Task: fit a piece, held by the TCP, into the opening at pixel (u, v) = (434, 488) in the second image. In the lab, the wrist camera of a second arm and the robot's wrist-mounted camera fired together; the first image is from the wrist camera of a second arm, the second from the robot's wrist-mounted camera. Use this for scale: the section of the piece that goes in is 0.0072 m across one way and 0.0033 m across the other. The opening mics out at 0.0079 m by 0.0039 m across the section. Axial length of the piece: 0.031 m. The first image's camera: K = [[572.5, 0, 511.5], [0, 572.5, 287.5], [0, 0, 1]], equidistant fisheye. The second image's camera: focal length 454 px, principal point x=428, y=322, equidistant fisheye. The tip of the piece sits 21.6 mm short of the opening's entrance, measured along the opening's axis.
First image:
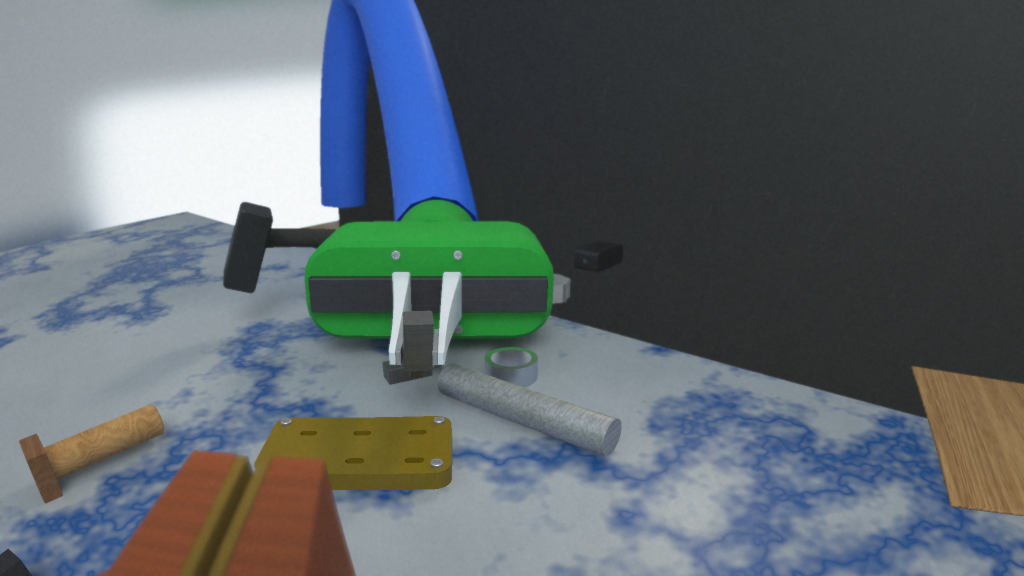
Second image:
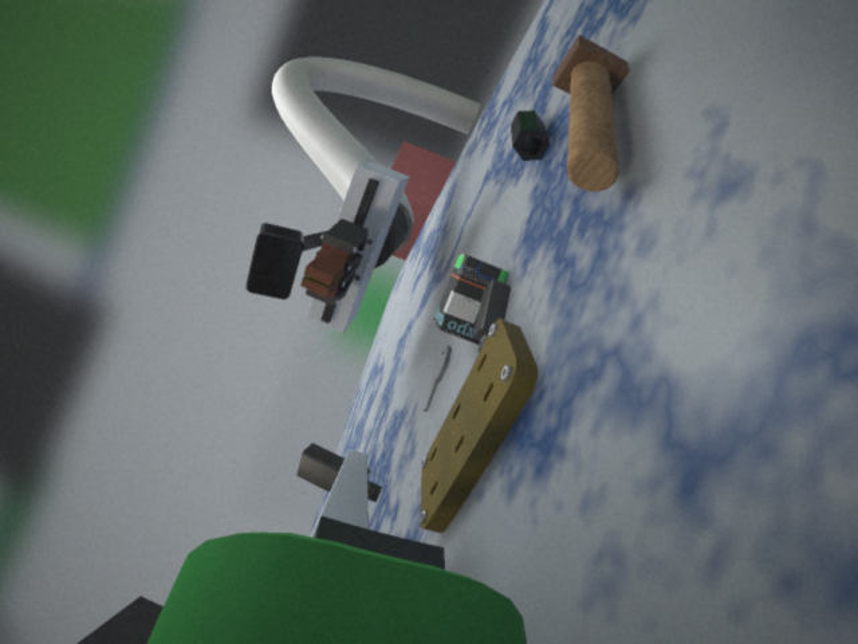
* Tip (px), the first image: x=417, y=375
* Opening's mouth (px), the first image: x=417, y=432
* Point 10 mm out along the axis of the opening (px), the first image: x=415, y=412
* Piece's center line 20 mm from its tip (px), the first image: x=417, y=339
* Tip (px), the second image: x=379, y=494
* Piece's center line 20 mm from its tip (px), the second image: x=331, y=472
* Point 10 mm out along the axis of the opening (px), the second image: x=410, y=481
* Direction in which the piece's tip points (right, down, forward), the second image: [0.92, 0.36, -0.15]
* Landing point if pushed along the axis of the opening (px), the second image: x=433, y=510
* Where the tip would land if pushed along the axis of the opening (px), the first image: x=420, y=418

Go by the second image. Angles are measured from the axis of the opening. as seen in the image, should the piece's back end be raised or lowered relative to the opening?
it should be lowered.

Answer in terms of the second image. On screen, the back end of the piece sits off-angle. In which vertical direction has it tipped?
Up

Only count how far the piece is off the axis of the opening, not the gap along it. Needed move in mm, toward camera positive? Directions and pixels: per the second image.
-8.2 mm

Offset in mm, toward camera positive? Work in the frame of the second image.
8.2 mm

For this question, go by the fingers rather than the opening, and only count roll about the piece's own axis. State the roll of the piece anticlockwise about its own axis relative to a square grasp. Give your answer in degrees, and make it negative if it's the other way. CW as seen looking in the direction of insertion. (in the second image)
8

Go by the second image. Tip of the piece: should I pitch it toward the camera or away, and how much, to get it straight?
Away, 16°
